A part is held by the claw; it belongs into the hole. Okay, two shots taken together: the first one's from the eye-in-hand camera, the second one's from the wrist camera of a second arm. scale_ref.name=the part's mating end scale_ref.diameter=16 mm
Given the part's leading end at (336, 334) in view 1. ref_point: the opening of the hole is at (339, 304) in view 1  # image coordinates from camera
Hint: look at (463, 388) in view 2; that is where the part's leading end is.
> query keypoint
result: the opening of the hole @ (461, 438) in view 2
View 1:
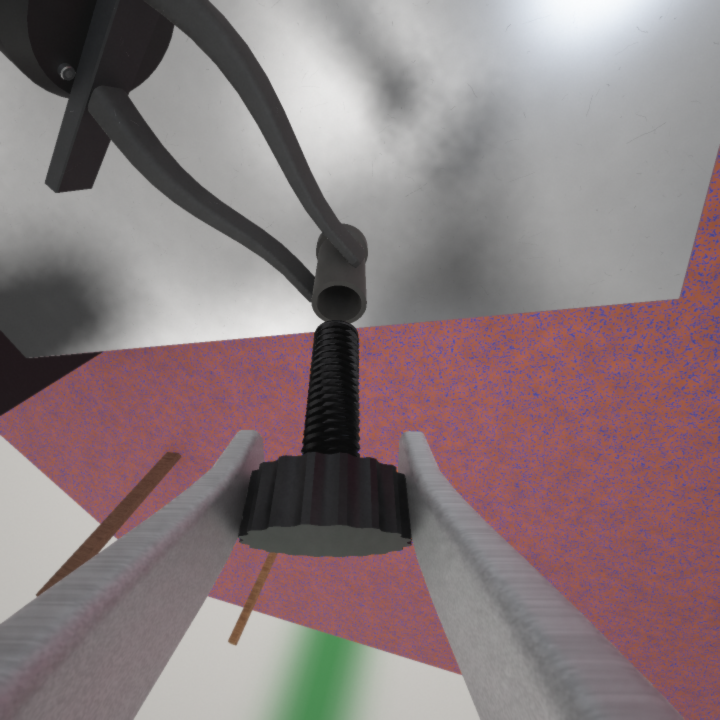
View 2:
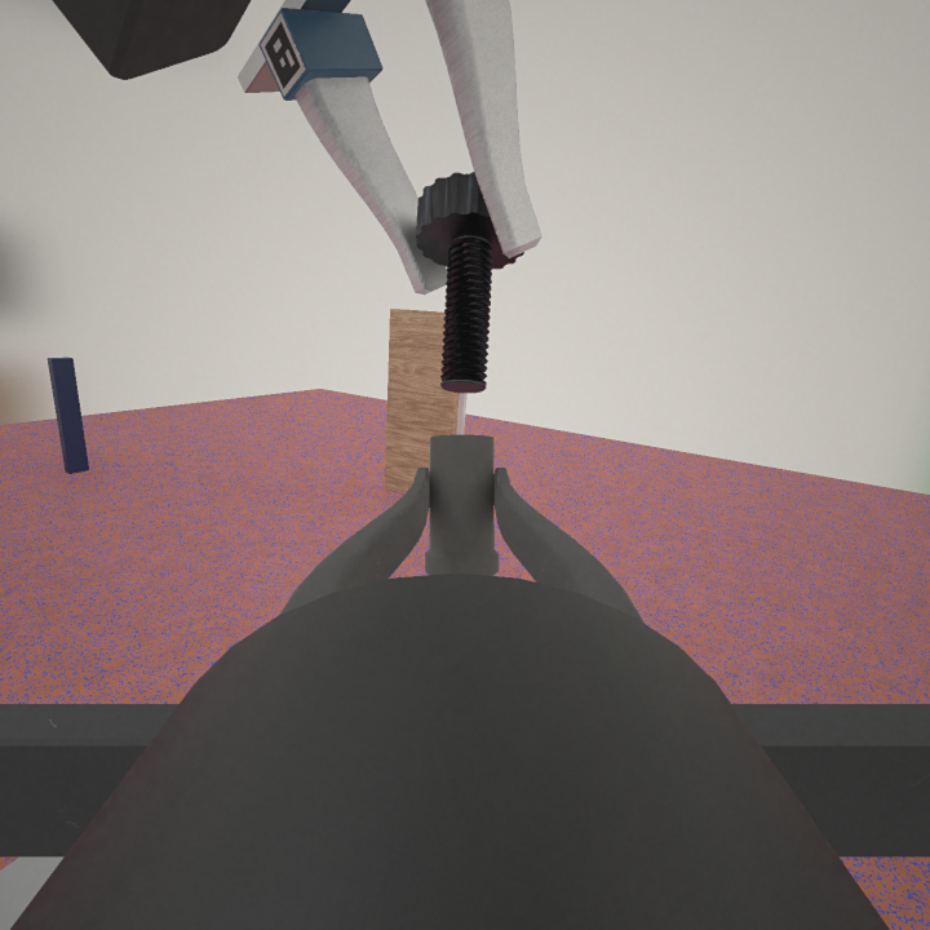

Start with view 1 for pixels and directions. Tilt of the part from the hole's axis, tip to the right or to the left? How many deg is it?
0°

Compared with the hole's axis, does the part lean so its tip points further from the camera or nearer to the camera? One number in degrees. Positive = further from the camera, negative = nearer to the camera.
-4

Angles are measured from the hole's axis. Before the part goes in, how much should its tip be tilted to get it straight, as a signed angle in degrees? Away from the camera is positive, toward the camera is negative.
+4°

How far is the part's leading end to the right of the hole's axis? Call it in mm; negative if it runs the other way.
-0.2

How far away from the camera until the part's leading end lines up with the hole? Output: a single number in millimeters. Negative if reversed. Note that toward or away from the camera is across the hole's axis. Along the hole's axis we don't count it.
-0.4
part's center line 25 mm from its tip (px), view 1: (333, 395)
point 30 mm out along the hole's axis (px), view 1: (335, 361)
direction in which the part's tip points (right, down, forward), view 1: [0.01, -0.76, 0.64]
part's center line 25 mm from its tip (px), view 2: (467, 316)
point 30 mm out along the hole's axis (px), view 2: (462, 349)
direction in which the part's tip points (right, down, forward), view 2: [-0.05, 0.99, -0.10]
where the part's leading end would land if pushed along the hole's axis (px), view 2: (463, 438)
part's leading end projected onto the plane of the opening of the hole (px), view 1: (338, 305)

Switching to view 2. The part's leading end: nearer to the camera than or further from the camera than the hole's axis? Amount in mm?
0.1 mm further
